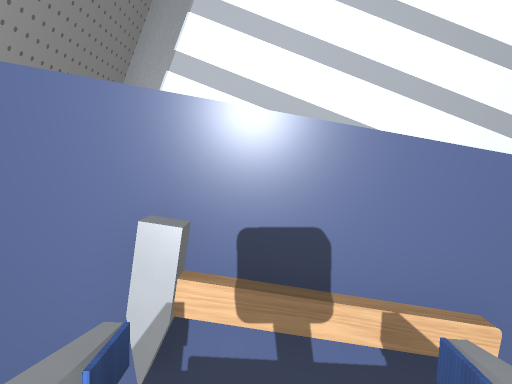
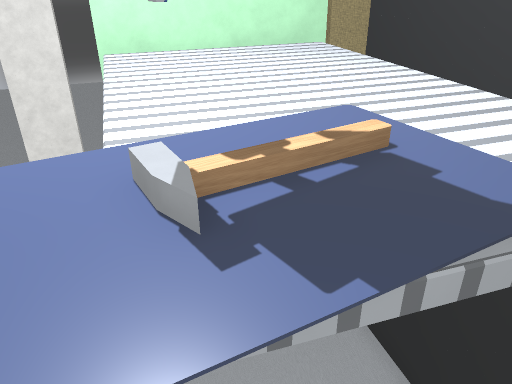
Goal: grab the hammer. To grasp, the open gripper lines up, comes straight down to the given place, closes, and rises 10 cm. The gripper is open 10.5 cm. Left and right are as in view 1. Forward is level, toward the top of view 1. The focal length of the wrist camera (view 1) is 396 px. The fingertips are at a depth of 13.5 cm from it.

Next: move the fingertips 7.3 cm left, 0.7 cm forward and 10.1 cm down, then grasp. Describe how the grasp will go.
The fingers miss it, and close on air.

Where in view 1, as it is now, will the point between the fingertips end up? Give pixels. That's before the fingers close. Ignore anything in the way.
(152, 257)

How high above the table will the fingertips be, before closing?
3.1 cm
